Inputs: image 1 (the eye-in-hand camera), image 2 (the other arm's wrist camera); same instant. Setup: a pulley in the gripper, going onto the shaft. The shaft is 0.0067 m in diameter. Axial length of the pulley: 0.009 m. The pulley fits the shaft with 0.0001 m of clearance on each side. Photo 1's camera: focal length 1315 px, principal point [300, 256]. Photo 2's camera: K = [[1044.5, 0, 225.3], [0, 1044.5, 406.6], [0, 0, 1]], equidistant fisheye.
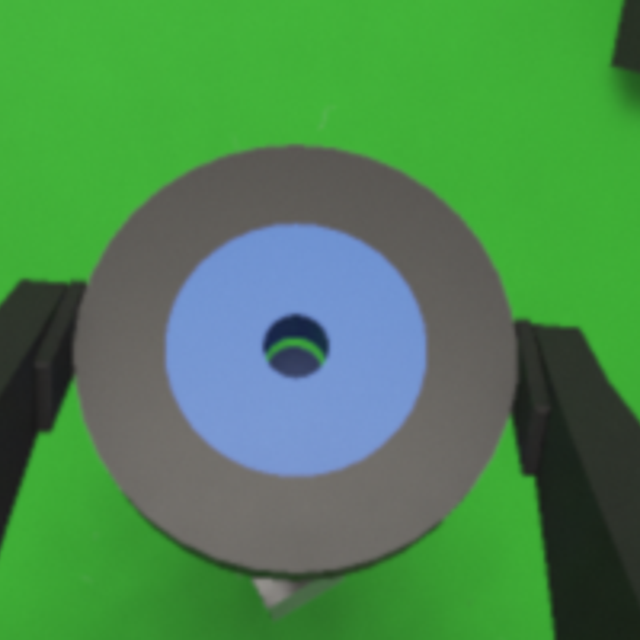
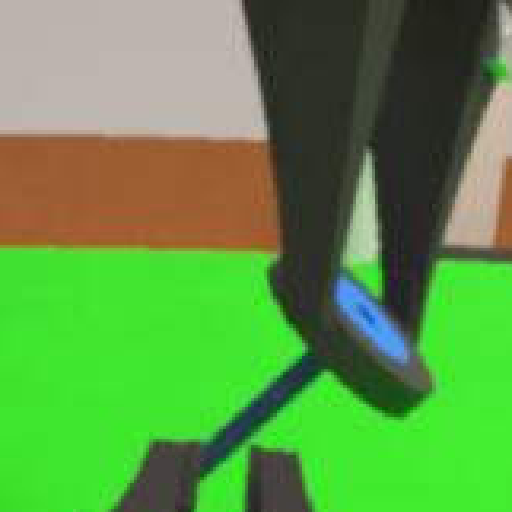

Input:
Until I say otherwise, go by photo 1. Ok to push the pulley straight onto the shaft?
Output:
Yes. It's lined up and straight, so guide it straight on.
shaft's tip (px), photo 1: [294, 374]
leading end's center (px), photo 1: [294, 369]
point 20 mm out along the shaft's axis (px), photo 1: [296, 321]
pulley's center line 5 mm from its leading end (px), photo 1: [295, 357]
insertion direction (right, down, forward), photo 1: [-0.02, 0.34, 0.94]
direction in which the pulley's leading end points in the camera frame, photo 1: [-0.02, 0.34, 0.94]
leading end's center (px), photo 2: [336, 341]
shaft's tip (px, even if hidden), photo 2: [330, 348]
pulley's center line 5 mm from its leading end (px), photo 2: [352, 327]
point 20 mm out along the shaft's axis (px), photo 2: [394, 289]
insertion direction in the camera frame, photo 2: [-0.69, 0.63, 0.36]
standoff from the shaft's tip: 2.2 mm
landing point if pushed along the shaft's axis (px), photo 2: [329, 348]
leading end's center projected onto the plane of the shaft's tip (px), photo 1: [294, 374]

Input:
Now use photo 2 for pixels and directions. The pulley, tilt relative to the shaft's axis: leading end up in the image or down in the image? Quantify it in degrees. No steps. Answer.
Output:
0°
